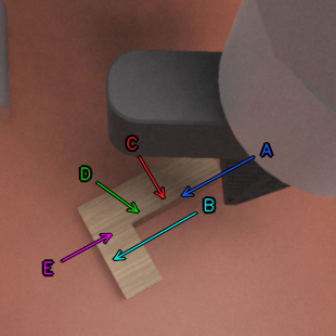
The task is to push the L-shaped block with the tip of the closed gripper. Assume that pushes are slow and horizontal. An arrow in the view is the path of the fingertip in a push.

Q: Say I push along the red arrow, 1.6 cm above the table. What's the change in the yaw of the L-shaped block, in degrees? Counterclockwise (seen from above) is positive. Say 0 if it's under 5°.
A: -22
